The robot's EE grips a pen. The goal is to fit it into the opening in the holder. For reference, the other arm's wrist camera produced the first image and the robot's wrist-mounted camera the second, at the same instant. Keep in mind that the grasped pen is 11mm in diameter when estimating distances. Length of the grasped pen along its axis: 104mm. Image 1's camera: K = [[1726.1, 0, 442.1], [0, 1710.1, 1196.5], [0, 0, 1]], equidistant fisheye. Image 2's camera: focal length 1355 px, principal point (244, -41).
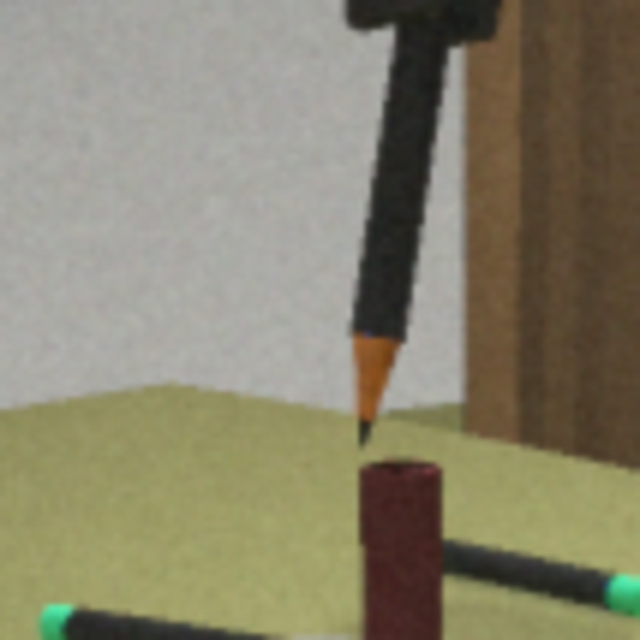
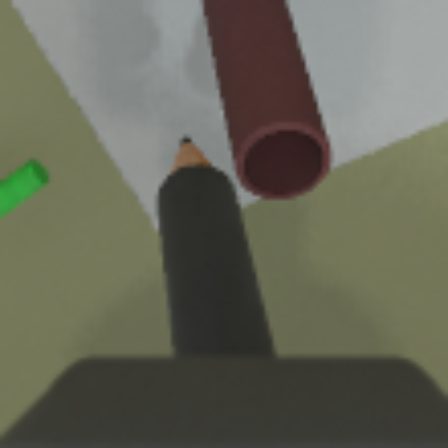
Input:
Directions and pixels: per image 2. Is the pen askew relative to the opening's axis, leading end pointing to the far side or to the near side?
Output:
far side
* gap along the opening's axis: 1 mm
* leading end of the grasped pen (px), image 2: (185, 139)
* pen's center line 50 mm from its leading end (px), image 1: (397, 202)
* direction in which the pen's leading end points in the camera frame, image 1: [-0.14, 0.91, 0.38]
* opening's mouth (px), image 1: (400, 466)
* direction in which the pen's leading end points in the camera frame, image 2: [-0.11, -0.26, 0.96]
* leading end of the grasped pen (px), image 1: (362, 446)
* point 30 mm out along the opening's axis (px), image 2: (317, 299)
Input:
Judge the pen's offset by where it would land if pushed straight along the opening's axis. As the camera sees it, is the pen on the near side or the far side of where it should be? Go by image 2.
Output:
the near side
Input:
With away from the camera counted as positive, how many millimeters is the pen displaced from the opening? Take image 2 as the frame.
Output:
-9 mm
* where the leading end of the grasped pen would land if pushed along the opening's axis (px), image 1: (362, 453)
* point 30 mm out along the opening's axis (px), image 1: (398, 310)
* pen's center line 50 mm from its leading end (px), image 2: (215, 306)
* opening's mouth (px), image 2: (283, 163)
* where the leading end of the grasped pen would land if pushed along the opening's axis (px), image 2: (184, 133)
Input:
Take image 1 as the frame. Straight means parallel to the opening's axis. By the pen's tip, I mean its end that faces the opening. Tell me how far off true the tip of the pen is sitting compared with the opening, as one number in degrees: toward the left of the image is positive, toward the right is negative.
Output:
9°
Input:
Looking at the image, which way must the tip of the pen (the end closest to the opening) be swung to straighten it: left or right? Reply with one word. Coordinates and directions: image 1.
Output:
right
